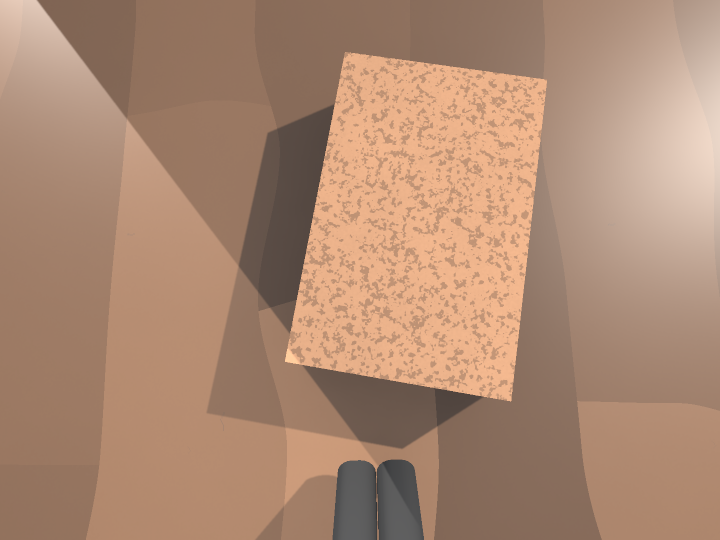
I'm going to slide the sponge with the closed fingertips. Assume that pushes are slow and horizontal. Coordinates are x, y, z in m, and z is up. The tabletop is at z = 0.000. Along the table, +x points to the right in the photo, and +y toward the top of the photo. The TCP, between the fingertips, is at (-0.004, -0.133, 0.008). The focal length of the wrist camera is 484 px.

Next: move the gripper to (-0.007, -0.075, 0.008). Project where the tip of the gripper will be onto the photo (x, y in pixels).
(365, 277)

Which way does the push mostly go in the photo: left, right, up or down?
up

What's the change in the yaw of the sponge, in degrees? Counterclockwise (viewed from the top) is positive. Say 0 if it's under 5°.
-8

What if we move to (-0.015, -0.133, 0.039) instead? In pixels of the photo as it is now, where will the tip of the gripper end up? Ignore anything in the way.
(329, 497)

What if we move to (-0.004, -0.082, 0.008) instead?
(375, 298)
